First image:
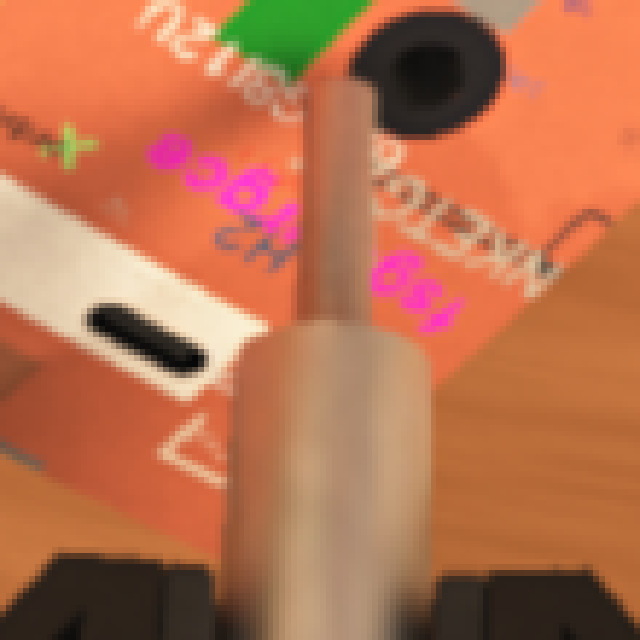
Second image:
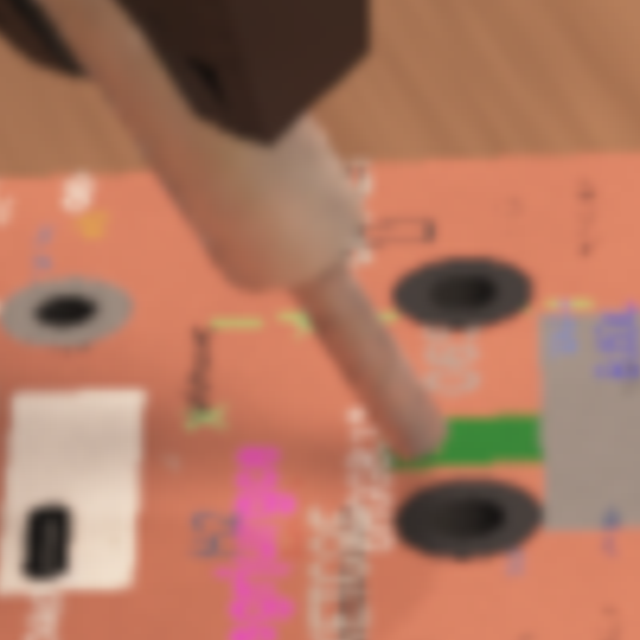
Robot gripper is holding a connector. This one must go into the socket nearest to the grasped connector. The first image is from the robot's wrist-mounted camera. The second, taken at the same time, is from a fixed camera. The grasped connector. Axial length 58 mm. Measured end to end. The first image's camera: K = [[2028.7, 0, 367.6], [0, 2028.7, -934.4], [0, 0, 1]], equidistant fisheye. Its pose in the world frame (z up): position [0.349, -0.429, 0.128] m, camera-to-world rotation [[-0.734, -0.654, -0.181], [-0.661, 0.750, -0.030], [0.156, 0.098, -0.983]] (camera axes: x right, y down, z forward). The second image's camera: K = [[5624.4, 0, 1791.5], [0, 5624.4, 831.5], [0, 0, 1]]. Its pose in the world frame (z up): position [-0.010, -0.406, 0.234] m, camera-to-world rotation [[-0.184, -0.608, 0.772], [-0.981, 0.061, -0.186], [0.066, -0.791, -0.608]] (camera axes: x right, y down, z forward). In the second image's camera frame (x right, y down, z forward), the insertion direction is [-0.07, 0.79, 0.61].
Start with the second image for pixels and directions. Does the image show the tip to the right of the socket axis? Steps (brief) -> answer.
Tip at (423, 443), socket at (468, 518)
Gap along the axis ≈ 2.6 mm
Pushed straight in, it lands at (426, 477)
Its miss has a component of 37.3 px to the left
Scale that way ≈ 16.25 px/mm
Offset = 37.3 / 16.25 = 2.3 mm
So: No
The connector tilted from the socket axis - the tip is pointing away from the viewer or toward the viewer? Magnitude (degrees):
Away, 5°
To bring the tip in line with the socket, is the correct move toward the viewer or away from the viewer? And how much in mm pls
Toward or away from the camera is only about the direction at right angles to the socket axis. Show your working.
The second image: tip at (423, 443), socket at (468, 518)
The first image: tip at (340, 89), socket at (426, 75)
Let g be the gap along the axis, d the offset away from the second image's camera, and s the offset to the right in the second image
s ≈ -2.3 mm
In the second image it looks 5.0 mm out along the axis: 0.83 g + 0.56 d = 5.0
In the first image it looks -0.7 mm out along the axis: 0.58 g - 0.66 d - 0.47 s = -0.7
Solving: g = 2.6 mm, d = 5.0 mm
So: Toward, 5.0 mm
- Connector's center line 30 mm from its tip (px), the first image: (324, 575)
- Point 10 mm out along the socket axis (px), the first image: (460, 174)
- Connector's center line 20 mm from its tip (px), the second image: (276, 213)
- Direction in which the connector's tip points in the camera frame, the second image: [0.27, 0.65, 0.71]
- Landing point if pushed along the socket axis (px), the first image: (334, 64)
